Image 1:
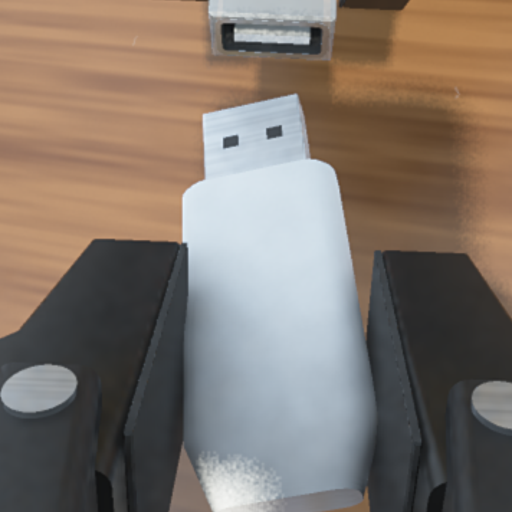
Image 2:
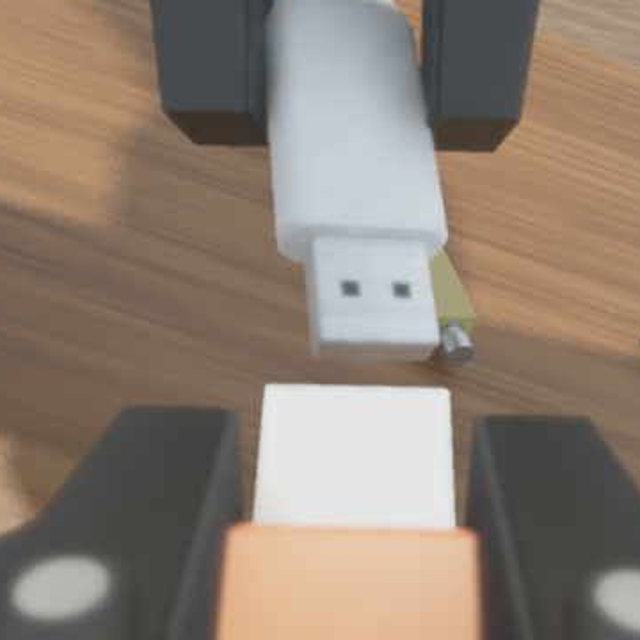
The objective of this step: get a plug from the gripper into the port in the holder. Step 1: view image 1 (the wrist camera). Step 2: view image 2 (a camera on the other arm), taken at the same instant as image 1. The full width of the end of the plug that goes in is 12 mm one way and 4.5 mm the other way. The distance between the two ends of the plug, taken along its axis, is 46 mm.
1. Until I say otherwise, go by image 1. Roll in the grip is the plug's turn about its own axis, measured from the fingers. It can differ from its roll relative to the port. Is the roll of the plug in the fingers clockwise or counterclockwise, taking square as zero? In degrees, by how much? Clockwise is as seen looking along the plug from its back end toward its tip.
Counterclockwise, 13.8°

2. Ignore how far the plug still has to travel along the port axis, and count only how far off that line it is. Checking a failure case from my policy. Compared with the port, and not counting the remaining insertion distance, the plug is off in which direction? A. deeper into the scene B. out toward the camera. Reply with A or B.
A

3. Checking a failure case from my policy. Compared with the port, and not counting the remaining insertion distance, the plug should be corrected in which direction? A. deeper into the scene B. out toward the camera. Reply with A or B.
B

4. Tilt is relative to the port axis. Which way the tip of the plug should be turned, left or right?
It should be turned to the right.

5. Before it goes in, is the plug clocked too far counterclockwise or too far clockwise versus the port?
counterclockwise

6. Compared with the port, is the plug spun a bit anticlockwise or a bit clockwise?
anticlockwise

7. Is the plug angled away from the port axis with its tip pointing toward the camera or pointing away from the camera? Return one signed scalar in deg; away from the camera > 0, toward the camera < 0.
8.8

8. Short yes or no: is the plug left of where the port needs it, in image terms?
Yes

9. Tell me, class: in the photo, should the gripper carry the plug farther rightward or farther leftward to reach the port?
It should carry it farther rightward.

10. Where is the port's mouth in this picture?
(271, 38)

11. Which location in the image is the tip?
(254, 115)

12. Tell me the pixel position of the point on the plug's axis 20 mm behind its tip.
(266, 248)

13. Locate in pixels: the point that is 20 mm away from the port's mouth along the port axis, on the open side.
(263, 174)

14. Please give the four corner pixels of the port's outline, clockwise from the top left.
(220, 22), (323, 27), (320, 54), (222, 50)

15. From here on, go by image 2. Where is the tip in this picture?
(376, 351)

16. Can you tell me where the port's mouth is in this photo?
(356, 407)

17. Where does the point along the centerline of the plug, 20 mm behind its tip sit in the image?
(356, 183)

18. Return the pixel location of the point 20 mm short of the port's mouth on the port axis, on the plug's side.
(361, 235)

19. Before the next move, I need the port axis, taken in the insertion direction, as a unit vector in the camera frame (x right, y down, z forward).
[-0.02, 0.84, -0.55]

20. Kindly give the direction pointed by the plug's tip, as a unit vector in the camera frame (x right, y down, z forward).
[0.10, 0.90, -0.41]

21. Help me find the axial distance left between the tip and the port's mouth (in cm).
0.9 cm

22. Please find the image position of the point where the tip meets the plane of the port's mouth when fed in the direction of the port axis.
(375, 430)

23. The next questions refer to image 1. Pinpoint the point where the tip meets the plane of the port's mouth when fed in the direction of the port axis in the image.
(257, 60)

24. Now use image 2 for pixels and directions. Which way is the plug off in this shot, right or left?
It's off to the right.

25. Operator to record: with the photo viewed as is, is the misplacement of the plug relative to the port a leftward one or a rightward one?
Rightward
